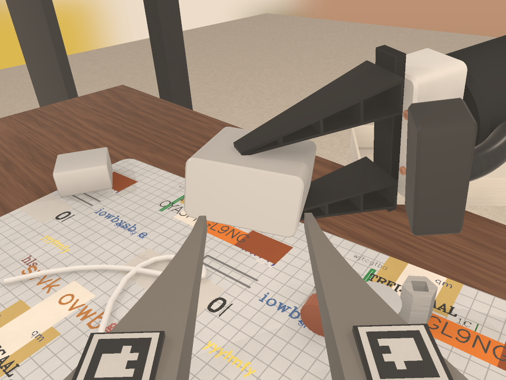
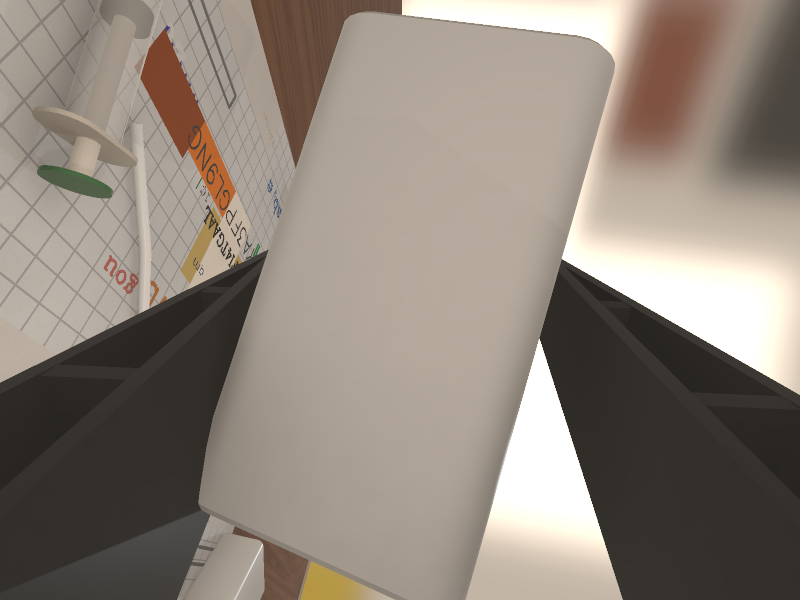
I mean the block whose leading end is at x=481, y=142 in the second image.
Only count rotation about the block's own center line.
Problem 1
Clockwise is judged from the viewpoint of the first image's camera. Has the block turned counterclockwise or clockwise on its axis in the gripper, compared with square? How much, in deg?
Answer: 11° clockwise
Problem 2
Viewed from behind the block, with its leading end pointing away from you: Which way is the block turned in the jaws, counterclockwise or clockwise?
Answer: Counterclockwise
